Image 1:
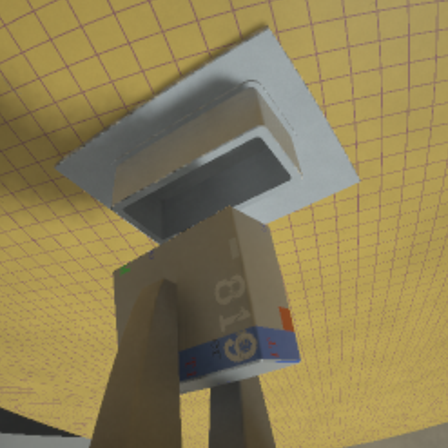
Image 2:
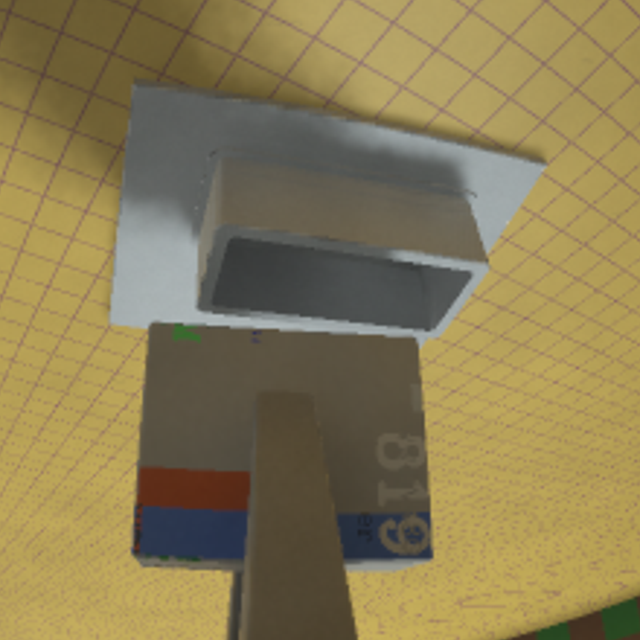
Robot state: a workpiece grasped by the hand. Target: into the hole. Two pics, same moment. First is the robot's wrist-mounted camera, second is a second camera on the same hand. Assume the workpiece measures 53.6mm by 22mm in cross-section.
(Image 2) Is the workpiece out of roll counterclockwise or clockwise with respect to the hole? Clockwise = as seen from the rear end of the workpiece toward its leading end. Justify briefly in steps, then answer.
Across its leading end, its midline runs from (153, 343) to (400, 356)
Matched to the hole, that would run from (154, 337) to (395, 362)
So it's rolled about 7° counterclockwise
Answer: Counterclockwise

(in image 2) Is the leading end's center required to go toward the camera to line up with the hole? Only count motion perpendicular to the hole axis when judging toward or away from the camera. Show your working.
Image 2: leading end at (279, 350), hole at (342, 289)
Image 1: leading end at (186, 250), hole at (204, 194)
Let g be the gap along the axis, d the offset away from image 2's camera, and s the offset to the right in image 2
s ≈ -14.5 mm
In image 2 it looks 11.1 mm out along the axis: 0.79 g + 0.62 d + 0.04 s = 11.1
In image 1 it looks -7.1 mm across the axis (right is positive): 0.79 d + 0.62 s = -7.1
Solving: g = 12.9 mm, d = 2.4 mm
Answer: Yes

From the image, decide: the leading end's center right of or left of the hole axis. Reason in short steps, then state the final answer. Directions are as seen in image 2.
Leading end at (279, 350), hole at (342, 289)
Gap along the axis ≈ 13.0 mm
Pushed straight in, it lands at (277, 301)
Its miss has a component of 66.4 px left
Scale that way ≈ 4.58 px/mm
Offset = 66.4 / 4.58 = 14.5 mm
Answer: Left

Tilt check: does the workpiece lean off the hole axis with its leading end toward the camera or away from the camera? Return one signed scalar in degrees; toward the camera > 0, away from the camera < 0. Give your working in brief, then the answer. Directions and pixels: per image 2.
If it were straight, the workpiece would be seen about 57° from end-on
It's seen about 67° from end-on
Its rear end leans 67 - 57 = 10° away from the camera, so its leading end points toward the camera
Answer: +10

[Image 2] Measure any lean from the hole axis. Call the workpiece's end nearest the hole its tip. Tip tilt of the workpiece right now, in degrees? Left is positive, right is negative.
-3°

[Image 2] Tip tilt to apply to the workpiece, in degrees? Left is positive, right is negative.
+3°
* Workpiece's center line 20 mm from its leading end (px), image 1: (195, 306)
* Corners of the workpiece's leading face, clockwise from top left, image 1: (113, 270), (229, 205), (267, 226), (155, 282)
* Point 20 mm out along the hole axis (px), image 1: (207, 244)
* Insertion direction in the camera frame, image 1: [-0.02, -0.77, 0.64]
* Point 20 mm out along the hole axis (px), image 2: (352, 367)
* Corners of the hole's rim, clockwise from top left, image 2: (229, 236), (475, 272), (433, 331), (209, 305)
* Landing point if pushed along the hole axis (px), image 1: (186, 219)

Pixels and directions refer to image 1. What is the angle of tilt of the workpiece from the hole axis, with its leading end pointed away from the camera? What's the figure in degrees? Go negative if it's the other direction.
-9

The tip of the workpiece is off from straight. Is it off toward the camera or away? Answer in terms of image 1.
toward
